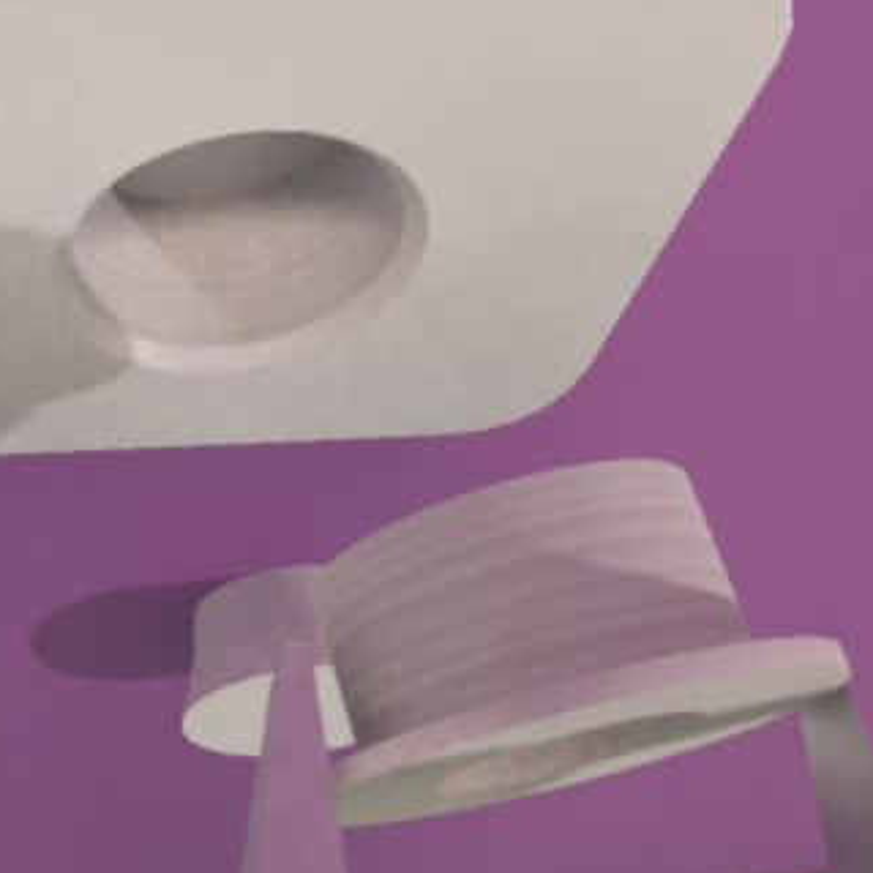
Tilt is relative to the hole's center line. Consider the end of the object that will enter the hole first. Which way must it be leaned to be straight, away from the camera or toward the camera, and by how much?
Away from the camera, 10°

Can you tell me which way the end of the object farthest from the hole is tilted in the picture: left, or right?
Right

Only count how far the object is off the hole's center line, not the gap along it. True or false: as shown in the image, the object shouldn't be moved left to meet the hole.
False
